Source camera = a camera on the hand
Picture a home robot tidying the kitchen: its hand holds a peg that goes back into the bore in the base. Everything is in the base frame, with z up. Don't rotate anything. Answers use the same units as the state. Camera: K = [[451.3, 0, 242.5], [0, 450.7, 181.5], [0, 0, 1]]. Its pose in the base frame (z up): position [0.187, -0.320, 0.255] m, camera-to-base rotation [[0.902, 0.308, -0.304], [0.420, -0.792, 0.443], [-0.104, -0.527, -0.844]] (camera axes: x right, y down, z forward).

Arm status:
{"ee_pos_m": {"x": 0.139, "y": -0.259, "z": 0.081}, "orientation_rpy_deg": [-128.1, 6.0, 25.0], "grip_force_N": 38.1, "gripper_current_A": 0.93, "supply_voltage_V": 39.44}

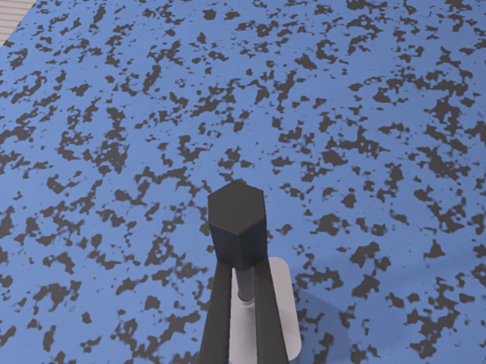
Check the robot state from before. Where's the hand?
{"x": 0.139, "y": -0.259, "z": 0.081}

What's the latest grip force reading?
38.1 N
